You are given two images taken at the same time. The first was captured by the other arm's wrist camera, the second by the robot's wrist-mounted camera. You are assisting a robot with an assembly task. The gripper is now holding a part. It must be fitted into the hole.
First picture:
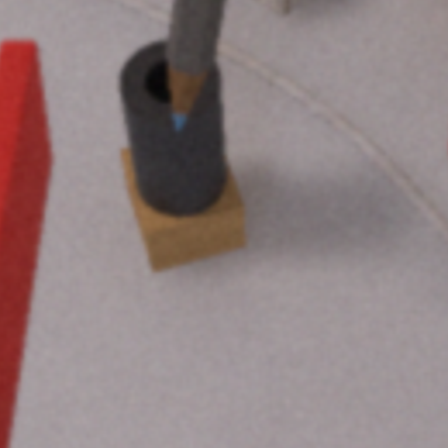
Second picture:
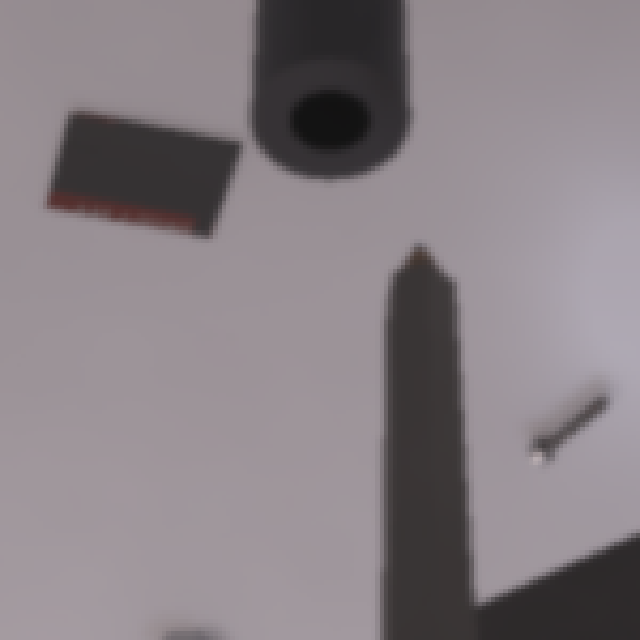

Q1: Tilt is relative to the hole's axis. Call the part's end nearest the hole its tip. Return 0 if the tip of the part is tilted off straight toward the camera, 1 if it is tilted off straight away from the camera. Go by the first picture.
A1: 0
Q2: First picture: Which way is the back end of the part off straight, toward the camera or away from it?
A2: Away from the camera, by 18°.
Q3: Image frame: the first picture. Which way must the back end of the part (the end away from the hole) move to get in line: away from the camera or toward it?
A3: Toward it
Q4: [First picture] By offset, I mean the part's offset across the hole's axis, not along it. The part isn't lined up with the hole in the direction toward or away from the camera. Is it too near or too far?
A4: Too near
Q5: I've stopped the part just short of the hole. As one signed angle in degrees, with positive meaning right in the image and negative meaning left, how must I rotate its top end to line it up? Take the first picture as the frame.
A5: -12°
